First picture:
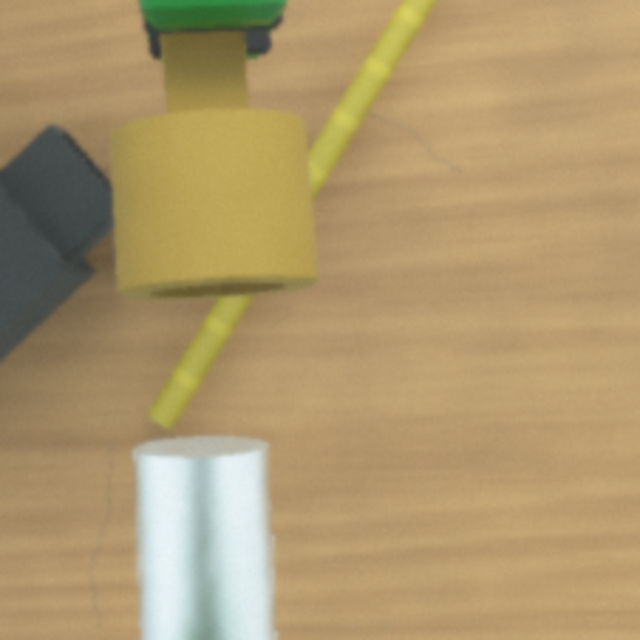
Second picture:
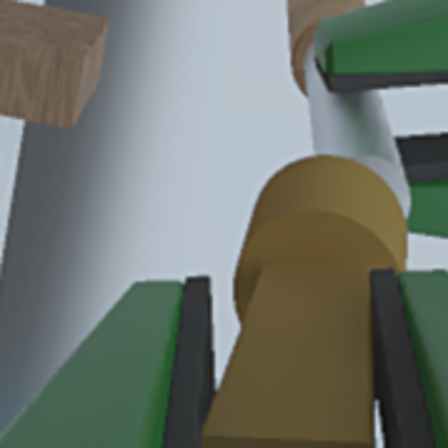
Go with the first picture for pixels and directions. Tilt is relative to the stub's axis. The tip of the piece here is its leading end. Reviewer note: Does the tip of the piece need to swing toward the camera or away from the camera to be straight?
The tip needs to swing 7° away from the camera.
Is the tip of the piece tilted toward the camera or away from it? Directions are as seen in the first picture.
toward
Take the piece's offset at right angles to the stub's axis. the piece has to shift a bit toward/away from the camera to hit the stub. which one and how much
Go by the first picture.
toward, 5 mm
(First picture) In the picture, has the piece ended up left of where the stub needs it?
No
